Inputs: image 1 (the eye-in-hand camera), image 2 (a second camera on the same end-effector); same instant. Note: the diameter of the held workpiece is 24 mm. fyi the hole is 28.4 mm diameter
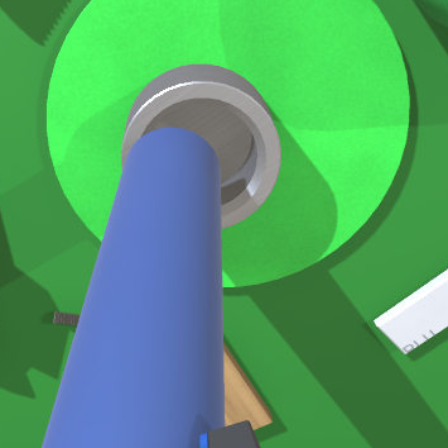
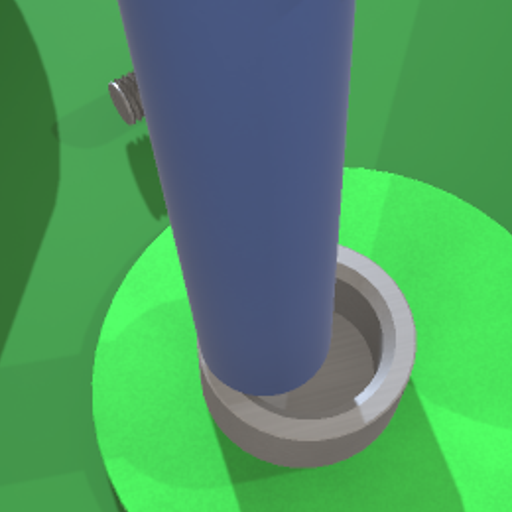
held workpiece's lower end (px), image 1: [172, 173]
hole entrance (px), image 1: [201, 161]
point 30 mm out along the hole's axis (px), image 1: [206, 216]
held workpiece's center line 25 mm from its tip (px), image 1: [166, 221]
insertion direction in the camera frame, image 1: [-0.02, -0.50, 0.87]
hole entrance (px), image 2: [306, 335]
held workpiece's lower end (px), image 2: [264, 334]
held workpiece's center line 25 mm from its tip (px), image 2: [259, 269]
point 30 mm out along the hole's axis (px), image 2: [319, 255]
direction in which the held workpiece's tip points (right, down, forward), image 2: [0.06, 0.30, 0.95]
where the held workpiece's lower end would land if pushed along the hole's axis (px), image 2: [264, 336]
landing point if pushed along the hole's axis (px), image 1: [172, 171]

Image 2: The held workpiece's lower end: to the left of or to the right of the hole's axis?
left

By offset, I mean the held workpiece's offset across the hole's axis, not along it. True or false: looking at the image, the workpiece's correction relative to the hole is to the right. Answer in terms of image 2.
True

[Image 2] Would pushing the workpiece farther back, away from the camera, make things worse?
No

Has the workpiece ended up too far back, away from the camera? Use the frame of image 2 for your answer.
No
